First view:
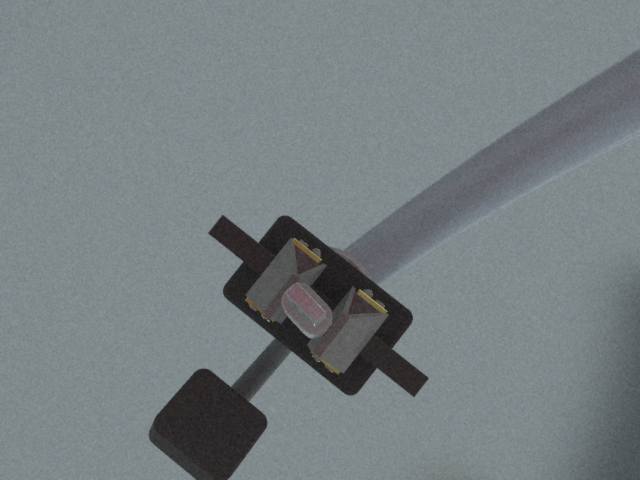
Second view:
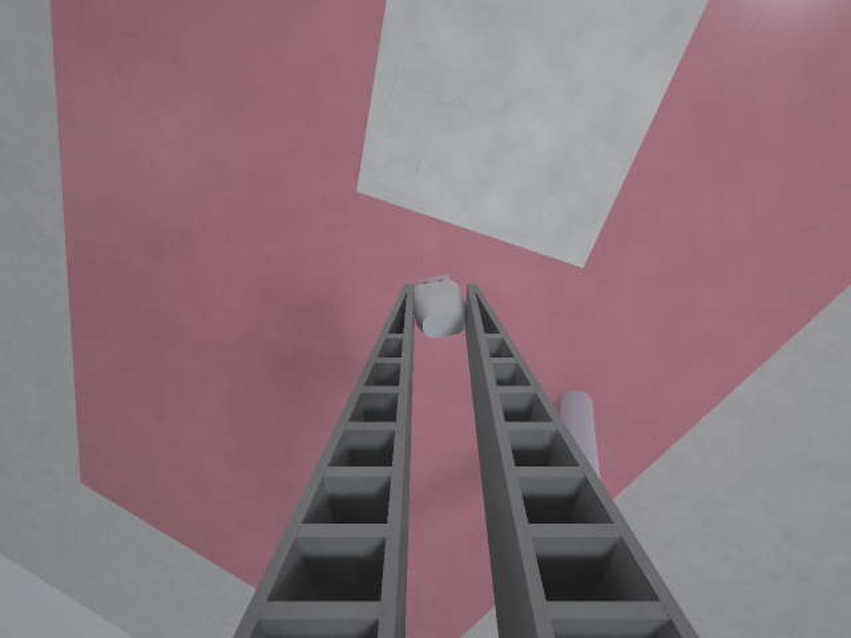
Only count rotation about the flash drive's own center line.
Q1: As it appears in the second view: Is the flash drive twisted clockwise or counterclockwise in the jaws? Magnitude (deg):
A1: 8 degrees counterclockwise
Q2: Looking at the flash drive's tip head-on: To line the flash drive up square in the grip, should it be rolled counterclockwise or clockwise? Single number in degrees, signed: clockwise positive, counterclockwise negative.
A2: -8
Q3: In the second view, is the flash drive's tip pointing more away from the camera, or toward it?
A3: Away
